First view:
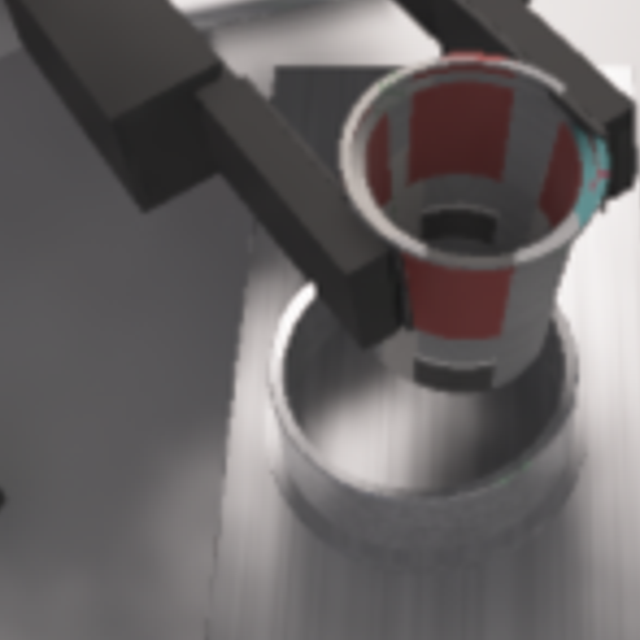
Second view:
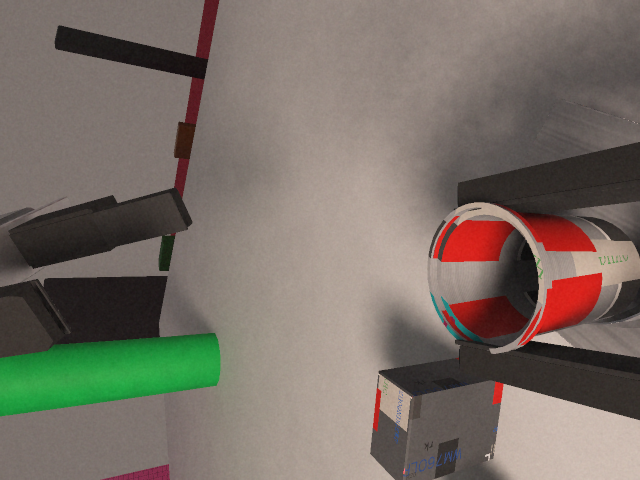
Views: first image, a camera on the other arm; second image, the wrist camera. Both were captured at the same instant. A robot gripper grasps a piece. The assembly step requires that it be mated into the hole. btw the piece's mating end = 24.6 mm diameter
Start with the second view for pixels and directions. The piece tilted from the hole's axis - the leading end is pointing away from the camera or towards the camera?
towards

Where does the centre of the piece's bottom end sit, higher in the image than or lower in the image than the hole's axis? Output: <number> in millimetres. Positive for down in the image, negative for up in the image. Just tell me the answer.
7

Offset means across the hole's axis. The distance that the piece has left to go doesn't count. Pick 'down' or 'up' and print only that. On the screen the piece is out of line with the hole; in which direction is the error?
down

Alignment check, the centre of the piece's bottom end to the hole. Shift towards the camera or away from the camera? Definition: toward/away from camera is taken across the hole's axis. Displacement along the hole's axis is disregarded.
away
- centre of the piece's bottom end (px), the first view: (455, 312)
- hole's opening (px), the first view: (423, 363)
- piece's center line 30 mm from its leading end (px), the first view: (472, 176)
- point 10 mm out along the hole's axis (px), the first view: (420, 321)
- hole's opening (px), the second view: (581, 240)
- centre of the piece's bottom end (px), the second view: (583, 268)
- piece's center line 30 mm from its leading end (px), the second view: (490, 275)
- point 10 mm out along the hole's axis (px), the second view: (557, 239)
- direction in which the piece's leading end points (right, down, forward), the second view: [0.91, -0.03, 0.41]
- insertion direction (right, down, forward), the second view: [0.88, 0.02, 0.47]
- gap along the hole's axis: 4 mm
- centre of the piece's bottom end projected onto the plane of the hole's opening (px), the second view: (591, 267)
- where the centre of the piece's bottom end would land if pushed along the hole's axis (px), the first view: (456, 327)

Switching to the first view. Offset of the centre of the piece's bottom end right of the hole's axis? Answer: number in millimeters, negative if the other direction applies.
5

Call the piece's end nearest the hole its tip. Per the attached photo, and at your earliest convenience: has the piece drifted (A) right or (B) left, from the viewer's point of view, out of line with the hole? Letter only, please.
A
